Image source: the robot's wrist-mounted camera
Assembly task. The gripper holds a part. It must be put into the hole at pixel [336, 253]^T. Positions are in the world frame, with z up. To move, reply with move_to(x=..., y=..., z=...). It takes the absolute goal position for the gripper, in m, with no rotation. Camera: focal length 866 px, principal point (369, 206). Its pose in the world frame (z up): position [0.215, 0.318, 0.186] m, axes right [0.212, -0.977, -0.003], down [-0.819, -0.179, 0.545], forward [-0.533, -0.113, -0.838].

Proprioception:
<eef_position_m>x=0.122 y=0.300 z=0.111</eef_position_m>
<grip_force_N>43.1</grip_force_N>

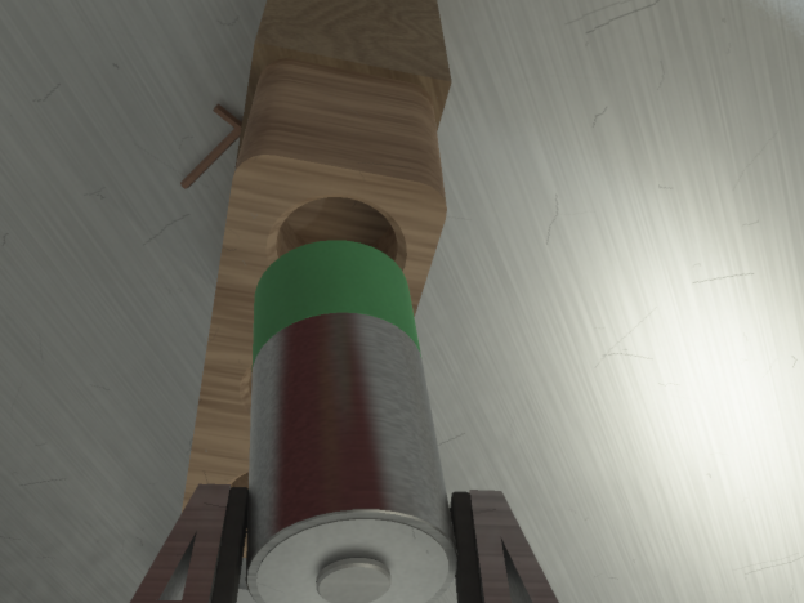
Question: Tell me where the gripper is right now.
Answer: x=0.122 y=0.300 z=0.111
